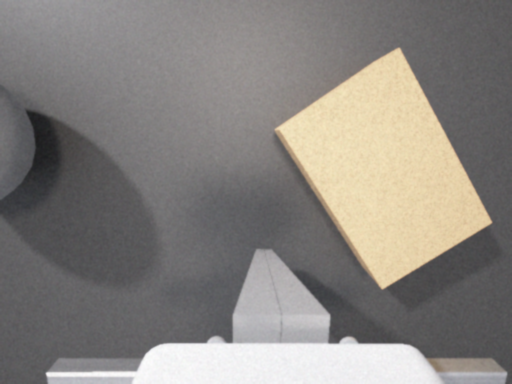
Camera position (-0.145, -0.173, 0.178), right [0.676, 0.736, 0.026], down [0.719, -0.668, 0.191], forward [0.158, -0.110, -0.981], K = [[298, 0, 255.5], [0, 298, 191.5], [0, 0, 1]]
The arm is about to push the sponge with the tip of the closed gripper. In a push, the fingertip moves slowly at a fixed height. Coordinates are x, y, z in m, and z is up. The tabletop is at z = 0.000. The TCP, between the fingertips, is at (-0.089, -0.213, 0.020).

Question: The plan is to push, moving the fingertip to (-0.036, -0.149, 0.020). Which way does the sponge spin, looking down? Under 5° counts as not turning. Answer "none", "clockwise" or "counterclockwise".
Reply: counterclockwise

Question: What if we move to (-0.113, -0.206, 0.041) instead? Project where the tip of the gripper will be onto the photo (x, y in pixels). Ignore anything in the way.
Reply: (242, 232)

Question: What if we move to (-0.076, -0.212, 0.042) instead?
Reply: (285, 291)

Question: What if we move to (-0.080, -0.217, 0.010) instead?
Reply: (267, 264)

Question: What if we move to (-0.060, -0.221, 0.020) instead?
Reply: (286, 299)

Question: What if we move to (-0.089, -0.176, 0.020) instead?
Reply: (312, 215)

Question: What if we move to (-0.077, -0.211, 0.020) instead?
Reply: (279, 270)

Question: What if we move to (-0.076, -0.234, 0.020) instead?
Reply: (252, 296)

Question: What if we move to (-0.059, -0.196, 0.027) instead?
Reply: (322, 279)
